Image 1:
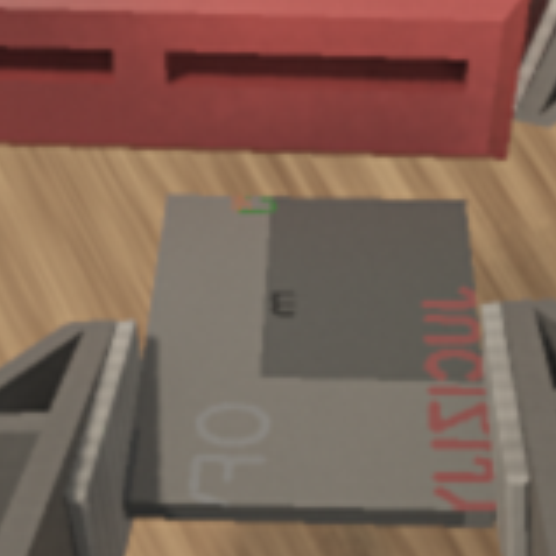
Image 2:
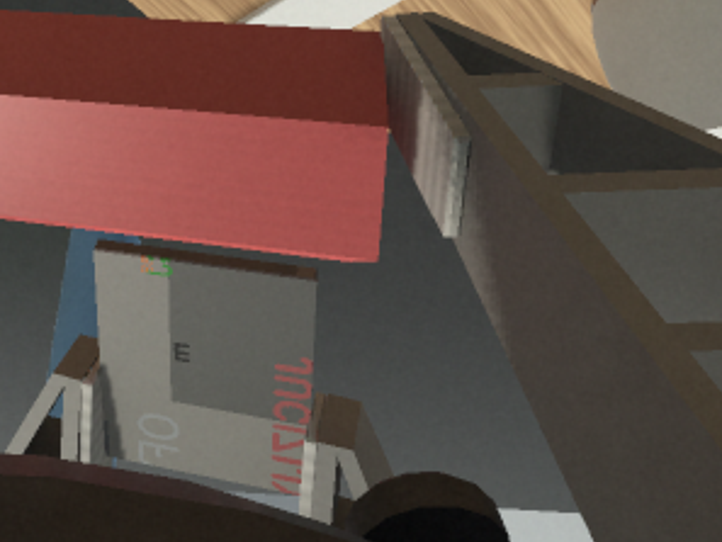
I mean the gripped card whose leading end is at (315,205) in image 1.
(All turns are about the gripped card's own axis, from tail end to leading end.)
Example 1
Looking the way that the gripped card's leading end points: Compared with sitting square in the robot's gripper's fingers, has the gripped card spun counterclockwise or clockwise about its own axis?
clockwise
